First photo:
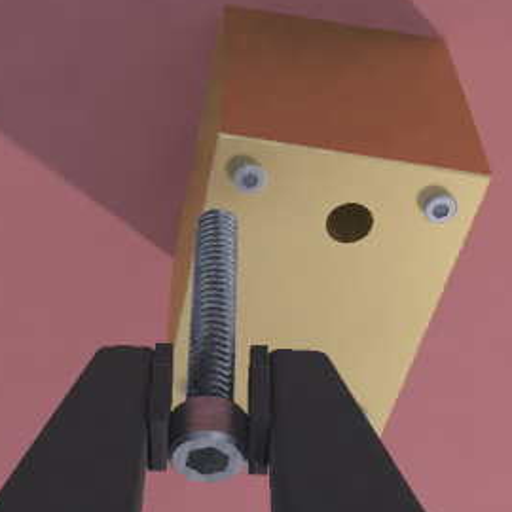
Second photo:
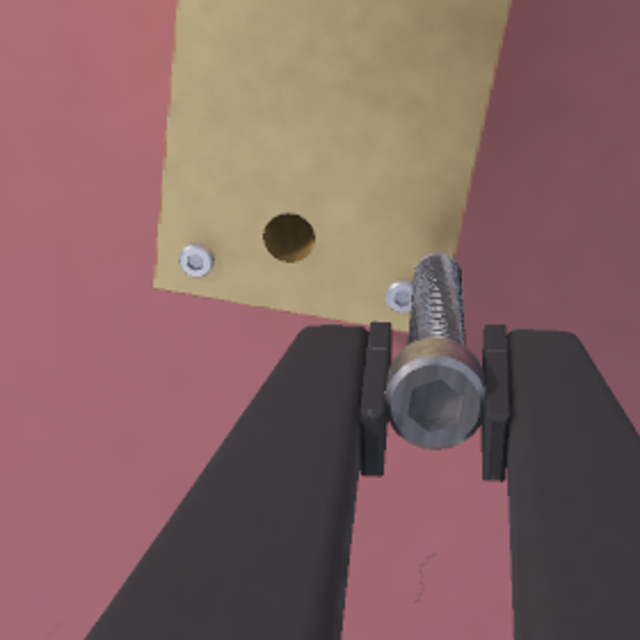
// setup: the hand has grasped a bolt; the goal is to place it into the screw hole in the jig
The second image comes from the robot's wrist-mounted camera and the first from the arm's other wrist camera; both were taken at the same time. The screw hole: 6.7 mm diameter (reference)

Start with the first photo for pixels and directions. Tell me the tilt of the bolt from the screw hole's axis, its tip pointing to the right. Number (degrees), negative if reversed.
1

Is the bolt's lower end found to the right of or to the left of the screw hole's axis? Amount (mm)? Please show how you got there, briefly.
Tip at x=217, y=224, screw hole at x=349, y=223
Gap along the axis ≈ 4.9 mm
Pushed straight in, it lands at x=217, y=205
Its miss has a component of 130.6 px to the left
Scale that way ≈ 7.09 px/mm
Offset = 130.6 / 7.09 = 18.4 mm
Answer: 18.4 mm left

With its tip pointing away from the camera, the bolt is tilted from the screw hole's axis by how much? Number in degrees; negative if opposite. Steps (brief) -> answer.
If it were straight, the bolt would be seen about 32° from end-on
It's seen about 38° from end-on
Its tail end leans 38 - 32 = 6° further from the camera, so its tip points nearer to the camera
Answer: -6

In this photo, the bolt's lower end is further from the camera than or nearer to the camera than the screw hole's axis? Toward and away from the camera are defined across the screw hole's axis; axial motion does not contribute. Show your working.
The first photo: tip at x=217, y=224, screw hole at x=349, y=223
The second photo: tip at x=437, y=275, screw hole at x=289, y=238
Let g be the gap along the axis, d the offset away from the first photo's camera, and s the offset to the right in the first photo
s ≈ -18.4 mm
In the first photo it looks -3.2 mm out along the axis: 0.53 g + 0.84 d + 0.1 s = -3.2
In the second photo it looks -1.3 mm out along the axis: 0.38 g - 0.84 d + 0.39 s = -1.3
Solving: g = 5.0 mm, d = -4.8 mm
Answer: nearer
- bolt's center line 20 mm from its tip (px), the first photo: x=213, y=323
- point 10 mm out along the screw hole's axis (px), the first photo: x=354, y=262
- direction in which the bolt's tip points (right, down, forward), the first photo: [0.10, -0.77, 0.64]
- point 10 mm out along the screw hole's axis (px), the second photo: x=279, y=268
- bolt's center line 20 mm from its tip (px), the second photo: x=436, y=327
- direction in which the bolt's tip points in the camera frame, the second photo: [0.11, -0.40, 0.91]
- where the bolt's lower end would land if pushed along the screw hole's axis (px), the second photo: x=438, y=260

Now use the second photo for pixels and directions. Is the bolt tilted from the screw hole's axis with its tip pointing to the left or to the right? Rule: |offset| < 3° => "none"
none
